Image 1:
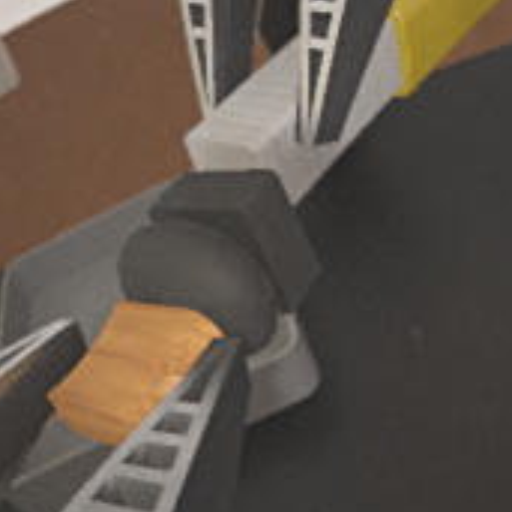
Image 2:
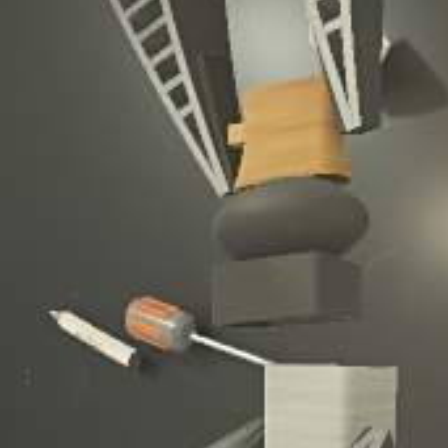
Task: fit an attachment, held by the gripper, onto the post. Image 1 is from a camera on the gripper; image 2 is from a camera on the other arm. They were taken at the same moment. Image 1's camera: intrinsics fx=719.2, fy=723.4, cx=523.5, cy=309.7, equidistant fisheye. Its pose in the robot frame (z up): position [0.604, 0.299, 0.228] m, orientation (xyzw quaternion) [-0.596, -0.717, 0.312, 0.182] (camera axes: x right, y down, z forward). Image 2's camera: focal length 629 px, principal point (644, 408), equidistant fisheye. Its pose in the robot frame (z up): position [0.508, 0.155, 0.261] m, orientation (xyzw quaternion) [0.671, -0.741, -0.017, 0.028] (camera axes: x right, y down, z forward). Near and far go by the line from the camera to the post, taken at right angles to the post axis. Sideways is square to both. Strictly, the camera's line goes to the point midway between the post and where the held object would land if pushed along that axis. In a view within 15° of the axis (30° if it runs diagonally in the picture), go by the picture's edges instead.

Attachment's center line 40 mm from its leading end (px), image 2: (294, 124)
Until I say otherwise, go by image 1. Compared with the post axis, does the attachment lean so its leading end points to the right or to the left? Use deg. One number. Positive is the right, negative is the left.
-1
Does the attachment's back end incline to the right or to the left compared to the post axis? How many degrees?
Right, 1 degree
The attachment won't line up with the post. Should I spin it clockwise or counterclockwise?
Spin it 10° clockwise.
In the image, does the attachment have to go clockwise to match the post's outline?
Yes.
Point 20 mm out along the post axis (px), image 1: (169, 249)
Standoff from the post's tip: 8.0 mm
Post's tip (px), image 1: (231, 180)
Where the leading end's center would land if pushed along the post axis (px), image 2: (288, 364)
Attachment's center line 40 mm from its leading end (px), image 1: (125, 388)
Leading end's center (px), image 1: (251, 221)
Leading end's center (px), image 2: (290, 322)
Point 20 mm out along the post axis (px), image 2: (339, 258)
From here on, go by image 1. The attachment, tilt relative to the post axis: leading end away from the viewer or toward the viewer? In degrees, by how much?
Away, 6 degrees
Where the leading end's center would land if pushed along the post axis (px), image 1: (275, 193)
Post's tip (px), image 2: (332, 366)
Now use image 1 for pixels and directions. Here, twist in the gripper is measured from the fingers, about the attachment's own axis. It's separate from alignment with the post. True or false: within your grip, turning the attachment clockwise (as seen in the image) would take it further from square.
False
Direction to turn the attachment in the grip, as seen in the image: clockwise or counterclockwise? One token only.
clockwise
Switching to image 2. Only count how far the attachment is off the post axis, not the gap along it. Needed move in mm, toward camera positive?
6.9 mm
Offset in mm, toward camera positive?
-6.9 mm
